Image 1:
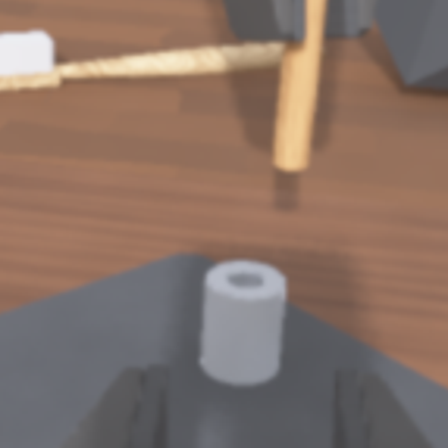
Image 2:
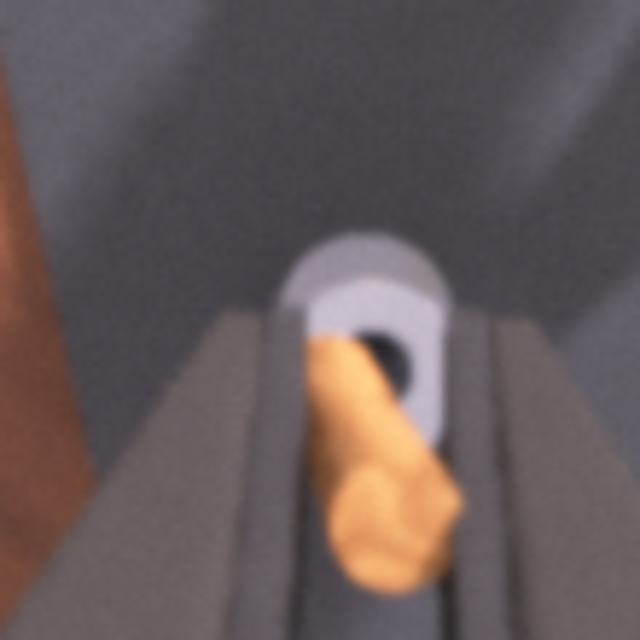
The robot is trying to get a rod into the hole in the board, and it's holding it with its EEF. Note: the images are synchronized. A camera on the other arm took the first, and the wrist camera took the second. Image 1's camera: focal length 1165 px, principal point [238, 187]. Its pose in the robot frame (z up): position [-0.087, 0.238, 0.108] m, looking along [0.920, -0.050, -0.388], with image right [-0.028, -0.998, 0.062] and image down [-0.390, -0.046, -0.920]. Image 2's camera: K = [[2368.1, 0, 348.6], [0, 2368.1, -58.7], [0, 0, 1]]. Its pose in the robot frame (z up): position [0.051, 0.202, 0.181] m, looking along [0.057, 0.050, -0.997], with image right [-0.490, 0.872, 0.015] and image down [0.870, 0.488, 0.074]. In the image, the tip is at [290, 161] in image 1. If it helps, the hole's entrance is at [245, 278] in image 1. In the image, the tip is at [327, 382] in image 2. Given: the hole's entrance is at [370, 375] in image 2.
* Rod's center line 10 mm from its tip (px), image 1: [296, 104]
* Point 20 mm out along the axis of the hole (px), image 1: [254, 168]
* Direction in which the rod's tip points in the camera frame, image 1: [-0.07, 0.86, 0.51]
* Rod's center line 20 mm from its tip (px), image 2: [355, 438]
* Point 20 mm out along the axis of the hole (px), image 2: [378, 459]
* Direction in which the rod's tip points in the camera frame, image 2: [-0.08, 0.04, 1.00]
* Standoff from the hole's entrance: 22.8 mm
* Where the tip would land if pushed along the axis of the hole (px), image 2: [325, 297]
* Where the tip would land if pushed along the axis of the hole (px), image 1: [279, 289]

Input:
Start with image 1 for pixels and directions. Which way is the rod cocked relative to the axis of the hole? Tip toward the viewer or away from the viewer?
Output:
Away

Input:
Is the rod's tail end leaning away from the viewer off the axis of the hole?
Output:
No

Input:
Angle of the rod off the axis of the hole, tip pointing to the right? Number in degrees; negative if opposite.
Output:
-1

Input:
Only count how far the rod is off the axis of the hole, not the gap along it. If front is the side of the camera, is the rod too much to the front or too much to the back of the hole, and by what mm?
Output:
Too much to the front, 2.9 mm.

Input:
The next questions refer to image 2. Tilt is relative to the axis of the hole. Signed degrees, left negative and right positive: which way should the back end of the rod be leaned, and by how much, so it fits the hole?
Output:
-4°

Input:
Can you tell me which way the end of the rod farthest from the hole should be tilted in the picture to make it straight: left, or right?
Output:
Left
